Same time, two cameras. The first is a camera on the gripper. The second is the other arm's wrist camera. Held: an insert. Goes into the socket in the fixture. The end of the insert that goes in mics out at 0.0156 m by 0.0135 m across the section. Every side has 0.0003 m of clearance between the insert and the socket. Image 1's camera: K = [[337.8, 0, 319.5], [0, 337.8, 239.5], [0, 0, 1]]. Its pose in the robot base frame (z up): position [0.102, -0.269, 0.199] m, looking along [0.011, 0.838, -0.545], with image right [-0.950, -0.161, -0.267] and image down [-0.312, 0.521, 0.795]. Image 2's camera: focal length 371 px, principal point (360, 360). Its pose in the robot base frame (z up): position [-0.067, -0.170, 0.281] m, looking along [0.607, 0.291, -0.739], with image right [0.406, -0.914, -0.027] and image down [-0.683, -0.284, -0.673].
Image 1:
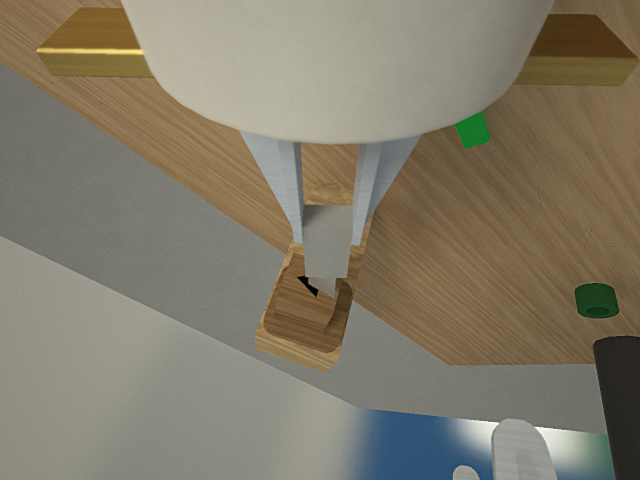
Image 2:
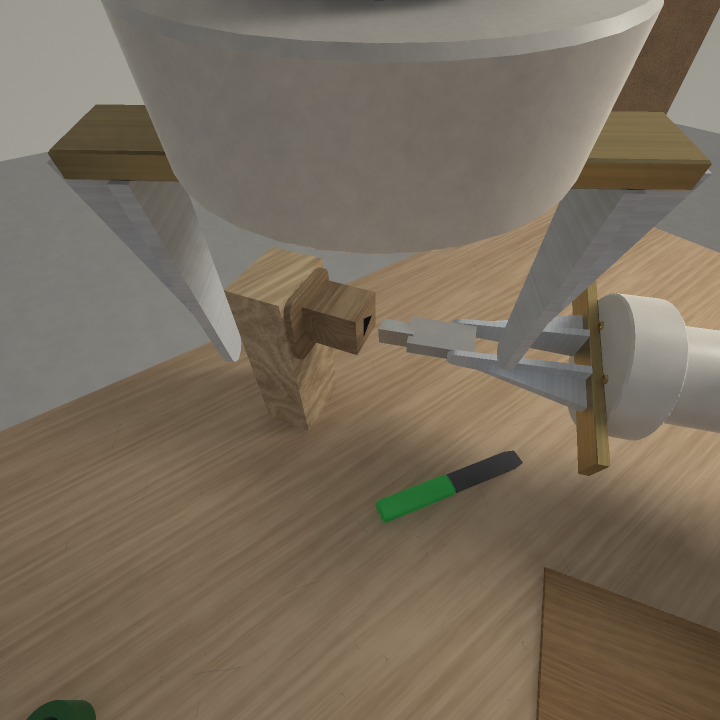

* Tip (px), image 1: (325, 284)
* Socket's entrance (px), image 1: (312, 282)
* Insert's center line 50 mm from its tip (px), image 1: (327, 228)
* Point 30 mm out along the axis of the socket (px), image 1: (320, 256)
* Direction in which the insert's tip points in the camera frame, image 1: [0.00, 0.57, 0.82]
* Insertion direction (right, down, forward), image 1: [-0.16, 0.52, 0.84]
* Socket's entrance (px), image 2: (366, 323)
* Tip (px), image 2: (380, 329)
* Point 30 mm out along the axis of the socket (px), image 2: (409, 335)
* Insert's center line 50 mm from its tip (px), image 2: (460, 342)
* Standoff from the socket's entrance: 12.6 mm
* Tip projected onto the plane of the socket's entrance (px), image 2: (361, 324)
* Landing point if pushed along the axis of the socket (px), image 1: (321, 294)
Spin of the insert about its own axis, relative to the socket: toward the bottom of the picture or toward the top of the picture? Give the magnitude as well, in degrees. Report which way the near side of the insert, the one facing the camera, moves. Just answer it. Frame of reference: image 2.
Down, 13°
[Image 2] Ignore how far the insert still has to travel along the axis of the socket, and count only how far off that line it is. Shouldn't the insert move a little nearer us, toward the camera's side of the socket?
No
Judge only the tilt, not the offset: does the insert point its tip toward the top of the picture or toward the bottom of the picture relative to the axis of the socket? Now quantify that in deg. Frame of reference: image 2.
Down, 7°
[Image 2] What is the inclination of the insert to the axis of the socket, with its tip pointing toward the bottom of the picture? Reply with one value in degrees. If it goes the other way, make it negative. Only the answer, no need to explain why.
+7
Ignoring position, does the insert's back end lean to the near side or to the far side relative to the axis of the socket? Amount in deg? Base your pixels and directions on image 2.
Far side, 7°
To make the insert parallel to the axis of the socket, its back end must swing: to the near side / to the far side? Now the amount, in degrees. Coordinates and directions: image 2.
Near side, 7°
